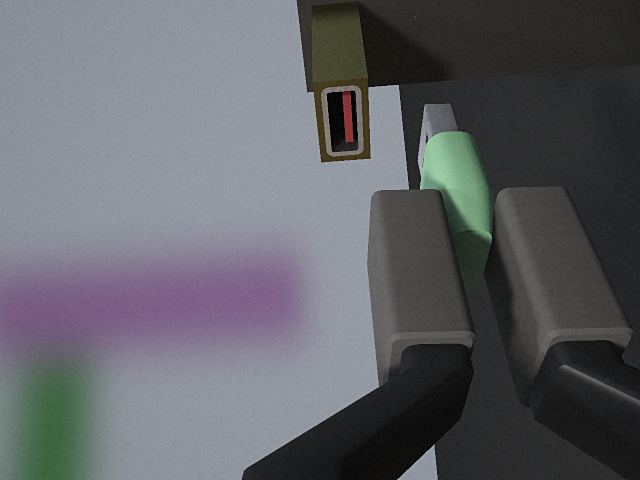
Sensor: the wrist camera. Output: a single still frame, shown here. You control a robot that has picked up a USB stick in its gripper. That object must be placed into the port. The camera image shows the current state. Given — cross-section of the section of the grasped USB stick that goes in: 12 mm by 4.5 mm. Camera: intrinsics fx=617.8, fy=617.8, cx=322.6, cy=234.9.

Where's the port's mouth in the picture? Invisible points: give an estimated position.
(343, 122)

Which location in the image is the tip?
(433, 132)

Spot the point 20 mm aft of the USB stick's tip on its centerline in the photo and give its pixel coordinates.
(453, 210)

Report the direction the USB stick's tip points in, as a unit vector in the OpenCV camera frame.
[-0.02, -0.70, 0.71]

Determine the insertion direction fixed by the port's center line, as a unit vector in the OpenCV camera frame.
[-0.02, -0.70, 0.71]

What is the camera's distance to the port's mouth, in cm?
10.8 cm

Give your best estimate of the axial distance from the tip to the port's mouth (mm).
1.1

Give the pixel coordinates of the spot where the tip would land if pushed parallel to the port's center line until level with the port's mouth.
(432, 129)

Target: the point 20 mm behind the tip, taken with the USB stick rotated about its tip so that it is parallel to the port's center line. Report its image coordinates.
(453, 210)

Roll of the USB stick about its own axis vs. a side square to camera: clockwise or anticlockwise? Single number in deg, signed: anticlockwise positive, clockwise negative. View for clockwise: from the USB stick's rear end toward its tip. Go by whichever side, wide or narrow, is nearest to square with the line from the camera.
-18.0

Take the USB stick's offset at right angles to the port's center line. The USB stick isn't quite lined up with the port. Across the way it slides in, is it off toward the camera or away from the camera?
away

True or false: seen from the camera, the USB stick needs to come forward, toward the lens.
True

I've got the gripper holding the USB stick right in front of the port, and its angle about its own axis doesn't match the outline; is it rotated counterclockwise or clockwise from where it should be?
It's rotated 4.2° clockwise from where it should be.
